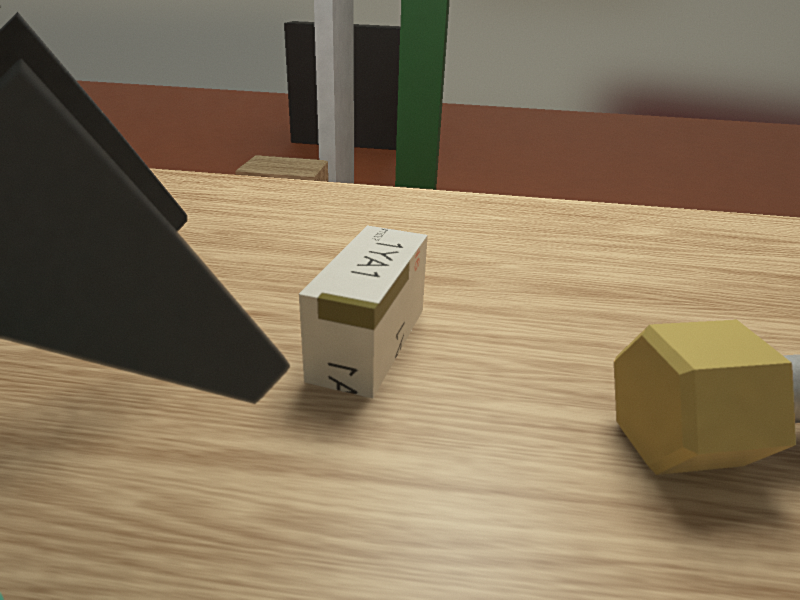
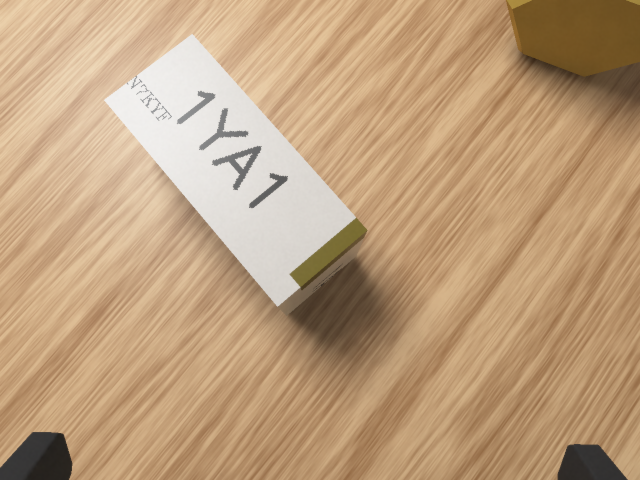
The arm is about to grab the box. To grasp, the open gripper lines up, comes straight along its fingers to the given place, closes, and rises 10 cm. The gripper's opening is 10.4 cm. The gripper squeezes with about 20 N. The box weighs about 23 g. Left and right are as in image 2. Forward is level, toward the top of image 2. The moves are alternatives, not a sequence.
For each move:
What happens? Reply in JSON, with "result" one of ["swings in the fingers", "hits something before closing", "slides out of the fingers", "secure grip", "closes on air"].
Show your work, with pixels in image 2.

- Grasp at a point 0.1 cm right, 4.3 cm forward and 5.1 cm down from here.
Open fingertips: [155, 276] and [482, 283]
Their height above the table: 0.6 cm
Way in: clear.
The fingers overlap it by 2.4 cm from their tips.
They meet a corner or a slope.
That's too steep for friction to hold.
Answer: {"result": "slides out of the fingers"}

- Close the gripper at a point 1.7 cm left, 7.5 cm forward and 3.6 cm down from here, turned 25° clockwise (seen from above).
Open fingertips: [110, 95] and [417, 242]
Their height above the table: 2.1 cm
Way in: clear.
The fingers overlap it by 3.2 cm from their tips.
Width at the pads: 7.8 cm
Once gripped, the pads press on it head-on.
Weight: about 23 g
Center of mass: [243, 186]
The pads can hold that.
Answer: {"result": "secure grip"}
